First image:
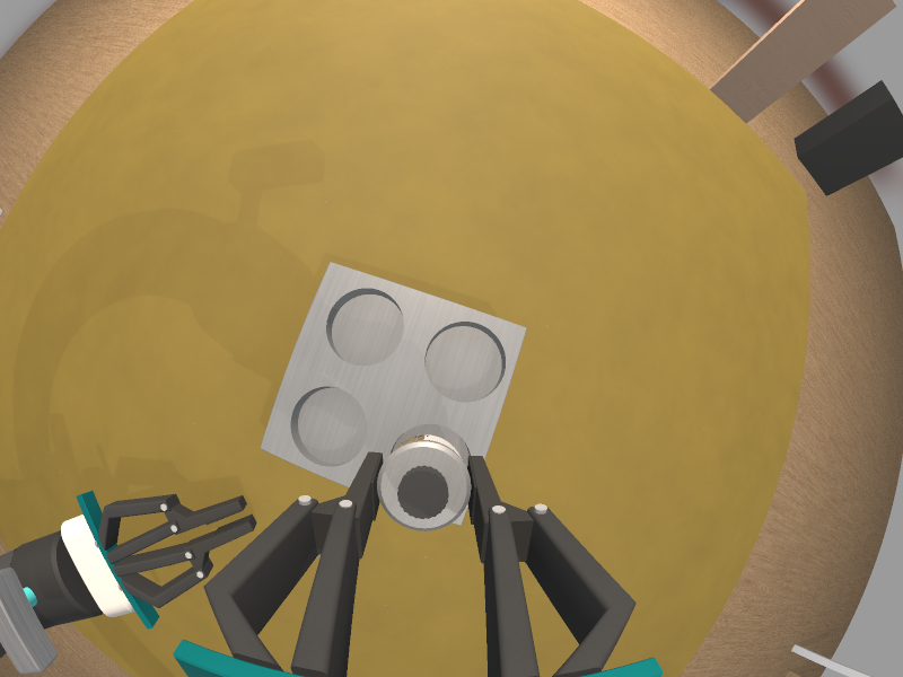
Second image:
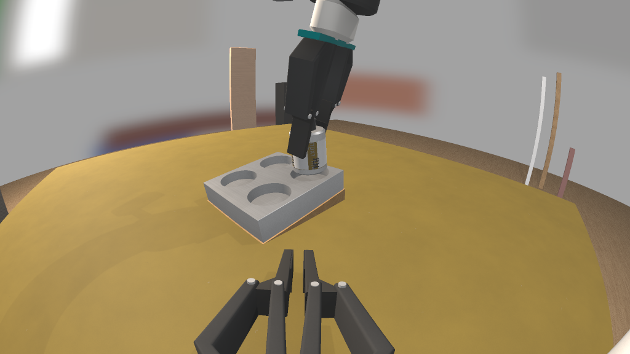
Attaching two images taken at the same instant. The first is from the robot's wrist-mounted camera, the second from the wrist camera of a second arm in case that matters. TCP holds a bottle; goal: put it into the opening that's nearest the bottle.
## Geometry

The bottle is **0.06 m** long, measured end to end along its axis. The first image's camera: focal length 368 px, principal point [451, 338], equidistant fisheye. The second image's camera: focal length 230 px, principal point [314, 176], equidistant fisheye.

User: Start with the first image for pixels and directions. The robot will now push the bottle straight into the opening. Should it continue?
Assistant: Yes. It's lined up and straight, so slide it straight in.
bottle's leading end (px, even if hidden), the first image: [426, 469]
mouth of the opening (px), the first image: [430, 464]
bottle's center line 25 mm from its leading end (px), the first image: [425, 478]
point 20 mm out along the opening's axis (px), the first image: [430, 470]
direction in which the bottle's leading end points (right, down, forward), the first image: [-0.05, 0.19, 0.98]
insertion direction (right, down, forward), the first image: [-0.05, 0.18, 0.98]
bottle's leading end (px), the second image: [309, 168]
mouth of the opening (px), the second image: [309, 172]
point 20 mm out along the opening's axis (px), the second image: [308, 156]
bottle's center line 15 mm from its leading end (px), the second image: [309, 156]
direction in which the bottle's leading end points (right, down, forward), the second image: [0.06, 0.90, 0.44]
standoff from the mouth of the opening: 6.2 mm
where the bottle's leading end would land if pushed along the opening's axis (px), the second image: [310, 173]
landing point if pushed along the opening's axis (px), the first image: [426, 467]
